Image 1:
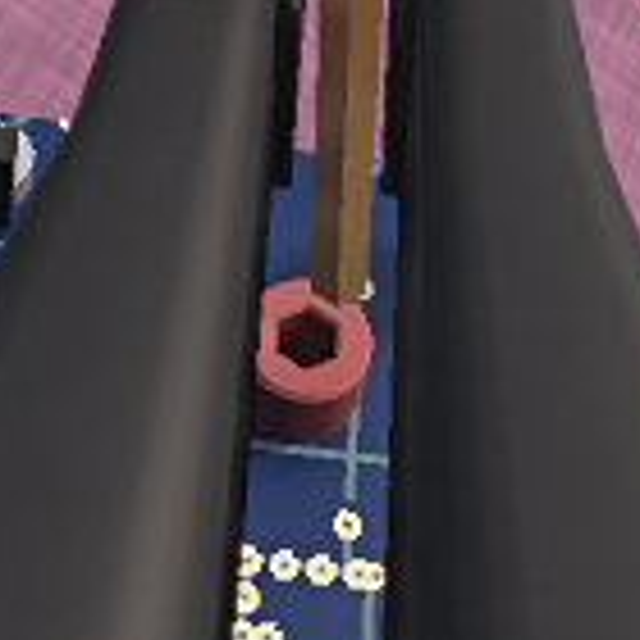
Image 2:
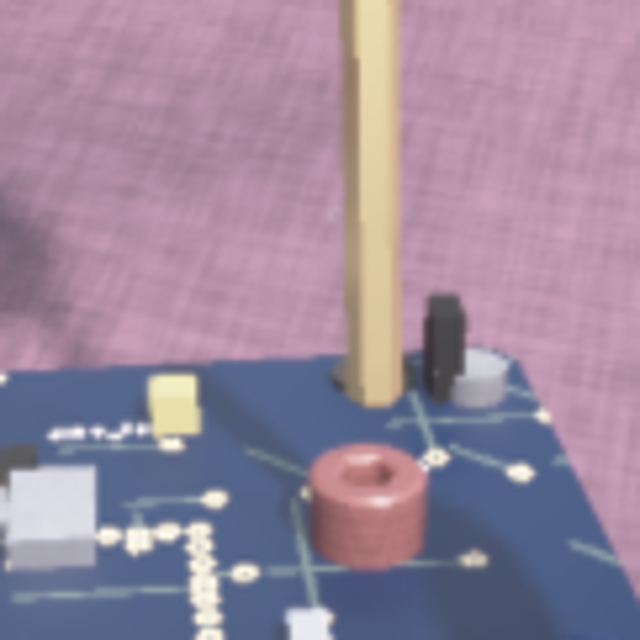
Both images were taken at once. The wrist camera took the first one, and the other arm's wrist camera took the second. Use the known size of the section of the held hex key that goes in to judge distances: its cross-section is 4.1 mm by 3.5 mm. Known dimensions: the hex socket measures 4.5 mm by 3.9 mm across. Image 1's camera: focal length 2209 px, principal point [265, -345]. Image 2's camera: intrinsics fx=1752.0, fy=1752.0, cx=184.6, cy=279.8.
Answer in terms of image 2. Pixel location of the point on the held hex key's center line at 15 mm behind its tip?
[371, 202]
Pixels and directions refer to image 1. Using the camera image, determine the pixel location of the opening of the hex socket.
[306, 336]
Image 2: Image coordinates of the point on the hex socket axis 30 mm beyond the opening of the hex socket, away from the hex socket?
[370, 92]
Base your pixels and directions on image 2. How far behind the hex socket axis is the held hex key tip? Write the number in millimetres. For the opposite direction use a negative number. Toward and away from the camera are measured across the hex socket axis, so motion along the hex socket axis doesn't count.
-1
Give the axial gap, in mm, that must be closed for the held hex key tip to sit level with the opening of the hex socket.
7 mm
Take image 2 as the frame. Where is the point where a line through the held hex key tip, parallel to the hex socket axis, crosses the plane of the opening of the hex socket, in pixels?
[373, 479]
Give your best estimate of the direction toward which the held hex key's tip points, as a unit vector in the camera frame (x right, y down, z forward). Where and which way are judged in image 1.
[0.00, 0.72, 0.69]
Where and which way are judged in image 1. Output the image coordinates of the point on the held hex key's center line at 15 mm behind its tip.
[344, 150]
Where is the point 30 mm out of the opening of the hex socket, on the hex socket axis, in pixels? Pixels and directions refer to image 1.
[365, 72]
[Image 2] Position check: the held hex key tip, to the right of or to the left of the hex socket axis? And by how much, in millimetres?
0 mm
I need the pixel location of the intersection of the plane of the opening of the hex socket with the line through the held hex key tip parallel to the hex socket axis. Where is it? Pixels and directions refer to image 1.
[326, 334]
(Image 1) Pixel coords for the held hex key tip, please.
[338, 281]
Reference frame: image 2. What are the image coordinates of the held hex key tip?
[374, 398]
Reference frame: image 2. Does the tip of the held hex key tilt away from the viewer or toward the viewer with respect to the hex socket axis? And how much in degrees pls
5.5° toward
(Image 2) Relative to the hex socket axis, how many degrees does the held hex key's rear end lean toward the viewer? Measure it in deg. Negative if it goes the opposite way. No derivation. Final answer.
-5.5
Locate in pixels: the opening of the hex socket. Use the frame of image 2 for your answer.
[366, 470]
